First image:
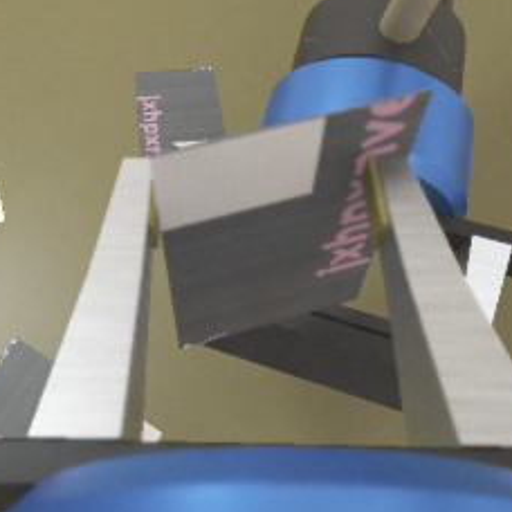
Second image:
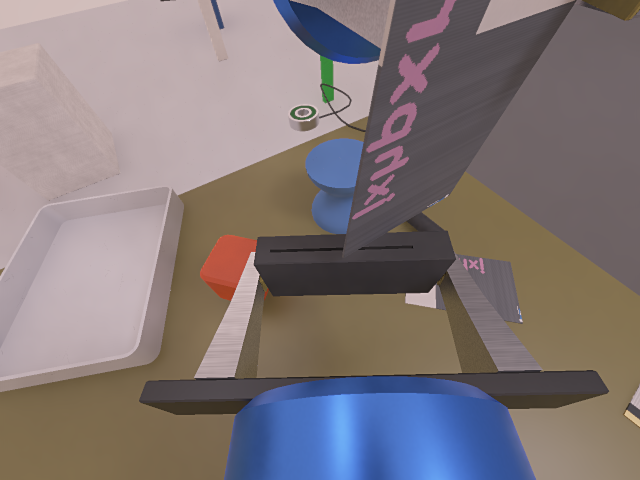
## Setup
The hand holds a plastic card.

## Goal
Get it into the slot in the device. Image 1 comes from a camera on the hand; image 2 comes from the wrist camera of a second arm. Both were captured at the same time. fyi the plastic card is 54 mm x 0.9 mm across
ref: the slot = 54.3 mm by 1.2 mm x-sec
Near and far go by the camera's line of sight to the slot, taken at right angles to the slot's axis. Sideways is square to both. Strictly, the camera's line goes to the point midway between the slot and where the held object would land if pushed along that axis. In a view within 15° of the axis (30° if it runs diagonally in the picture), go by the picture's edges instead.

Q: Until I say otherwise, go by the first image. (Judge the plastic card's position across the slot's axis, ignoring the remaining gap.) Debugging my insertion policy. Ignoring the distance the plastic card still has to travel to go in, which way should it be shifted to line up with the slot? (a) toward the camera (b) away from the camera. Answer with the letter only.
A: b
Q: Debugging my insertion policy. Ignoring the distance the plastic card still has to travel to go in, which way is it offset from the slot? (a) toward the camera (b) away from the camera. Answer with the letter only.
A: a
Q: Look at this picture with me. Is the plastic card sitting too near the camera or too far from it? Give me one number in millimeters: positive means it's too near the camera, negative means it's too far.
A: +13.0 mm
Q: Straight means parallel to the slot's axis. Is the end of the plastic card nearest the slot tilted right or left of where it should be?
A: right
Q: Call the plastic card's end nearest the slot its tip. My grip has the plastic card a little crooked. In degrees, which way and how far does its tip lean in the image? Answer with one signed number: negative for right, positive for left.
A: -4.3°
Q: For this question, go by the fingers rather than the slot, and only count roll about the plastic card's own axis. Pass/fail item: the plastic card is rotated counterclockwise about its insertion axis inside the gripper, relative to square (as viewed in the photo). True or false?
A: True
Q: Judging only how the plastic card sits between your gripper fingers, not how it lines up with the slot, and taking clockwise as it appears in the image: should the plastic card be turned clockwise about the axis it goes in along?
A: Yes
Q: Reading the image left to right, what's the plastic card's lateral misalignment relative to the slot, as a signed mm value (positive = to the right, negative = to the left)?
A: -20.8 mm
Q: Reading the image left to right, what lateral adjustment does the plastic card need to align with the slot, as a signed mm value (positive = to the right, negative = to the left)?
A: +20.8 mm
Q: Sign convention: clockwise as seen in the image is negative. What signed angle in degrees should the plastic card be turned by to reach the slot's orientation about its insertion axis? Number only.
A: -33.2
